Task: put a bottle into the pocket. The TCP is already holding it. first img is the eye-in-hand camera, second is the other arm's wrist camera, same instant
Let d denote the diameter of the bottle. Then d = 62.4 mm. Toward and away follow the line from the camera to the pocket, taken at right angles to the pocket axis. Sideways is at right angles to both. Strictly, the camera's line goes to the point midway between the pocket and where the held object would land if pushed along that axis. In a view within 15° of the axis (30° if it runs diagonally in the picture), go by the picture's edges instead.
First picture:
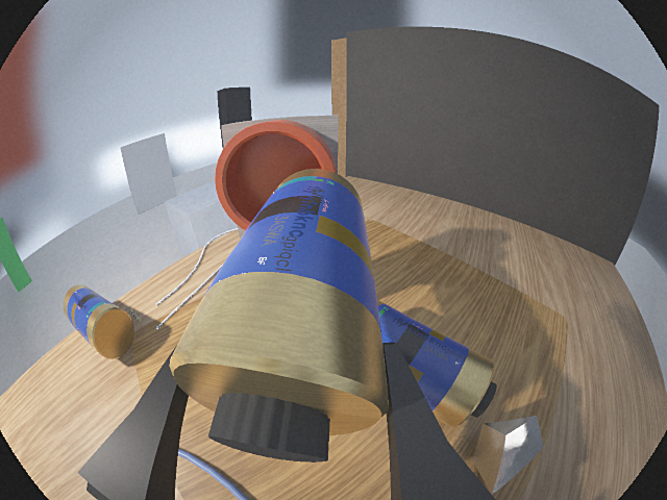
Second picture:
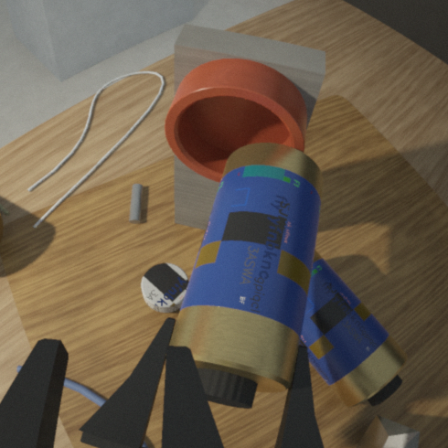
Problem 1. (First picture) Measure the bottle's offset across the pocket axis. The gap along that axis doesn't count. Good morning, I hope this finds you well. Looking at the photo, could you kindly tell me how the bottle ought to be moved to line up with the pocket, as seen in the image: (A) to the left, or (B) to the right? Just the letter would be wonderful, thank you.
A

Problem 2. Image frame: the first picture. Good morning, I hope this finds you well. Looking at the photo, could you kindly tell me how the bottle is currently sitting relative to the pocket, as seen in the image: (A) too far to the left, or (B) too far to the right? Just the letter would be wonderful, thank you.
B

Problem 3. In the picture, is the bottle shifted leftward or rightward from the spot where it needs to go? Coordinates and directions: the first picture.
It's shifted rightward.

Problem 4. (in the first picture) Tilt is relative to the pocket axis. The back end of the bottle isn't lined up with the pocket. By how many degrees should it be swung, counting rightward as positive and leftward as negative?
+2°

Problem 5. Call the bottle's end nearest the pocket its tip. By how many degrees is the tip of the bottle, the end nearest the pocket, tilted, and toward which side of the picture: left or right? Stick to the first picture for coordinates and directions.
2° to the right

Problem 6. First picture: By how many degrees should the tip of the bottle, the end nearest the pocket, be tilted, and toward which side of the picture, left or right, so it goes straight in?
2° to the left

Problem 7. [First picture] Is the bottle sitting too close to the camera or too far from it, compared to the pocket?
Too far

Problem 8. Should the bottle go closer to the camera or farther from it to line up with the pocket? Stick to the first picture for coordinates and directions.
Closer

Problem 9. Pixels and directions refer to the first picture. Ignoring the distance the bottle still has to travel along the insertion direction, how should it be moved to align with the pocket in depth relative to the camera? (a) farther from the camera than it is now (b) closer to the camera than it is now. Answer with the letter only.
b
